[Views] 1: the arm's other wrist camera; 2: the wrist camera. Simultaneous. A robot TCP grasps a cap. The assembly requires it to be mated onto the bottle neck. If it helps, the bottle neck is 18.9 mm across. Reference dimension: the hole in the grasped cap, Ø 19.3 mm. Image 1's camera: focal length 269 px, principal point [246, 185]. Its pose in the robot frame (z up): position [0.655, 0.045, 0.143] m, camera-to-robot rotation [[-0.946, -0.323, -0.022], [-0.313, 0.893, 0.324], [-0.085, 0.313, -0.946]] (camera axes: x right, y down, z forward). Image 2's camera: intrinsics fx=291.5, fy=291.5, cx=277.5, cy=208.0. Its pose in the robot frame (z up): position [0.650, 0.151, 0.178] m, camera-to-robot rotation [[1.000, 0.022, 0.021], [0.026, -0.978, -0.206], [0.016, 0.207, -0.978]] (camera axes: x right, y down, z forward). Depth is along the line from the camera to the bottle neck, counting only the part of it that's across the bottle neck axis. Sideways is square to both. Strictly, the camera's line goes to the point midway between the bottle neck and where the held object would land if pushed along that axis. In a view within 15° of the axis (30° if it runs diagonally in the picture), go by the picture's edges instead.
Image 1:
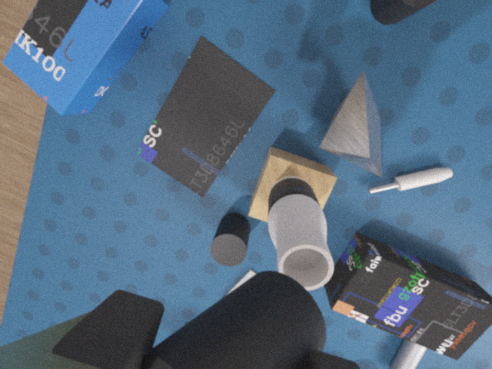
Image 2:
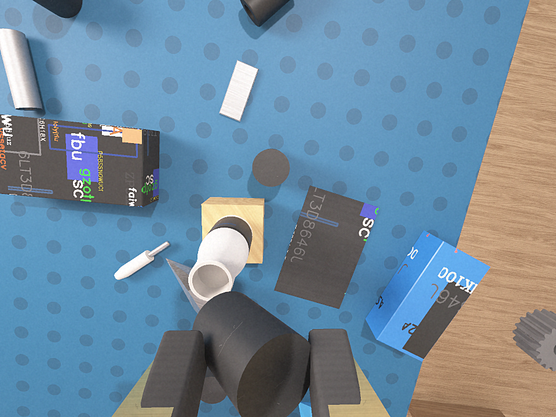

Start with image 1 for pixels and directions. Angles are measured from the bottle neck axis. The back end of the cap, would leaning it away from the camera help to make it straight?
Yes

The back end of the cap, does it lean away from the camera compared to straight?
No

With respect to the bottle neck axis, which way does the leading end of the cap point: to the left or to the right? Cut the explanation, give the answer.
right

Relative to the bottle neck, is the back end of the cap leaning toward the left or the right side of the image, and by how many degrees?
Toward the left side, 32 degrees

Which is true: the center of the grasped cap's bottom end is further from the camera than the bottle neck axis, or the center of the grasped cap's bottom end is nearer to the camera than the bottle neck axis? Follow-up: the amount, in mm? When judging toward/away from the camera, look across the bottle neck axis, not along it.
7 mm nearer

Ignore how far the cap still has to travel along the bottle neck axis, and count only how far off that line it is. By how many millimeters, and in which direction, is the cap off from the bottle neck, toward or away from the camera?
7 mm toward the camera
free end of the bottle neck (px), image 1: [305, 268]
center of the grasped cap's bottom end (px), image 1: [281, 315]
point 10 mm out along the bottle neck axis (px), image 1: [309, 288]
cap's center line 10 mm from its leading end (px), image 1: [257, 340]
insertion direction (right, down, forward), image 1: [0.08, -0.31, 0.95]
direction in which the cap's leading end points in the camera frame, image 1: [0.61, -0.17, 0.77]
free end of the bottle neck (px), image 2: [210, 281]
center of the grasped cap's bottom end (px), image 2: [225, 324]
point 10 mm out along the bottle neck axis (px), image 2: [205, 293]
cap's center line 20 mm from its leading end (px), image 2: [255, 354]
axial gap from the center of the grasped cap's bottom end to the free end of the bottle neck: 27 mm
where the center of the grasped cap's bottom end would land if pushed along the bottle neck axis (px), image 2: [235, 286]
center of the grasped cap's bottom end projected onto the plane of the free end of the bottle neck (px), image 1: [278, 253]
